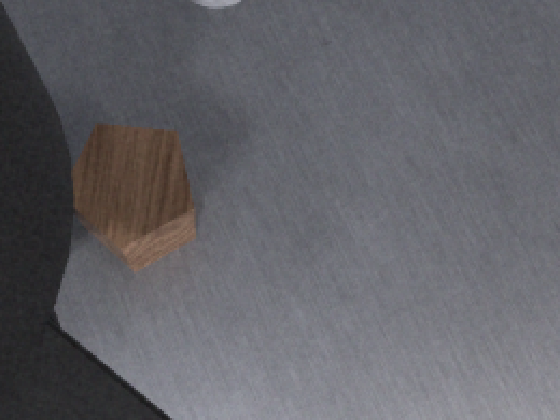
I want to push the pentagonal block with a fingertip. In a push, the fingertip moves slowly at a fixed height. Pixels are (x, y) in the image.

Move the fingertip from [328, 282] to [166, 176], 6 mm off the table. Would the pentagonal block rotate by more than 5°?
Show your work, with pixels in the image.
In the image, it goes mostly left.
The center of mass is at [136, 199]. Projected to the push's height, it's at [140, 210].
The push's line passes above the center of mass.
Pushing left, above the center of mass, turns it counterclockwise.
Answer: Yes
